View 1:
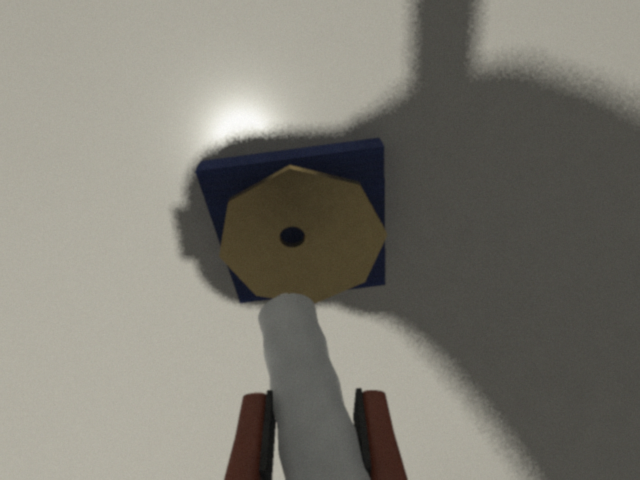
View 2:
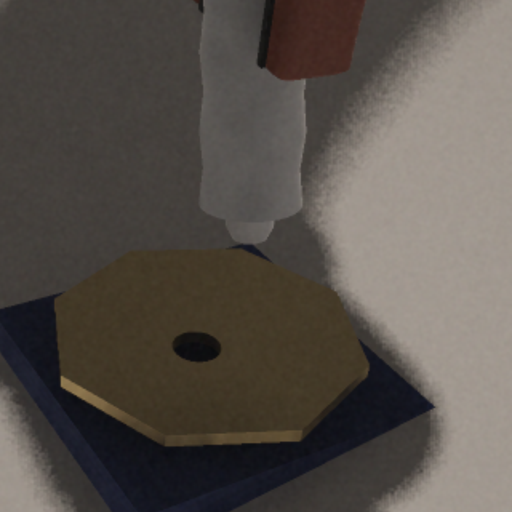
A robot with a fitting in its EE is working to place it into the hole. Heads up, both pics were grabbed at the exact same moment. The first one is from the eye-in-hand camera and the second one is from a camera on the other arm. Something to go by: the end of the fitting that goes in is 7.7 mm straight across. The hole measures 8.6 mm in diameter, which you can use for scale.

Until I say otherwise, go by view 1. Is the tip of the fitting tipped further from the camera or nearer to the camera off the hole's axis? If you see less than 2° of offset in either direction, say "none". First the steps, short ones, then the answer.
If it were straight, the fitting would be seen about 46° from end-on
It's seen about 46° from end-on
Its back end leans 46 - 46 = 0°
=> none
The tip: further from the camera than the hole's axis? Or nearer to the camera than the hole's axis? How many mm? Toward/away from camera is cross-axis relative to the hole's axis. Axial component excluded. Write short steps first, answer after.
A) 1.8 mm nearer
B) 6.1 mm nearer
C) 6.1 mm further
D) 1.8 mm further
View 1: tip at (283, 300), hole at (292, 237)
View 2: tip at (249, 237), hole at (196, 346)
Let g be the gap along the axis, d the offset away from view 1's camera, and s the offset to the right in view 1
s ≈ -2.5 mm
In view 1 it looks 18.4 mm out along the axis: 0.59 g + 0.81 d + 0.01 s = 18.4
In view 2 it looks 6.6 mm across the axis (right is positive): 0.9 d - 0.43 s = 6.6
Solving: g = 22.8 mm, d = 6.1 mm
=> C
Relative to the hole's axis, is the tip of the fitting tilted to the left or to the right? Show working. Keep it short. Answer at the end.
Tip at (283, 300)
30 mm back along its center line: (305, 392)
If it were straight, that would be at (282, 395)
The difference has a component of 23.5 px to the right
At about 4.4 px/mm, that's 23.5 / 4.4 = 5.3 mm
Its back end leans asin(5.3 / 30) = 10° that way, so its tip points to the left
=> left
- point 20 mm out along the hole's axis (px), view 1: (292, 278)
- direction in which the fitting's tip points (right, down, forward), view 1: [-0.24, -0.58, 0.78]
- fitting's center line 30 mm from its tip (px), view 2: (254, 49)
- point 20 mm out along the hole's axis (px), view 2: (206, 249)
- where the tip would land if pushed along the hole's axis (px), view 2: (234, 349)
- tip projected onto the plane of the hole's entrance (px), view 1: (284, 251)
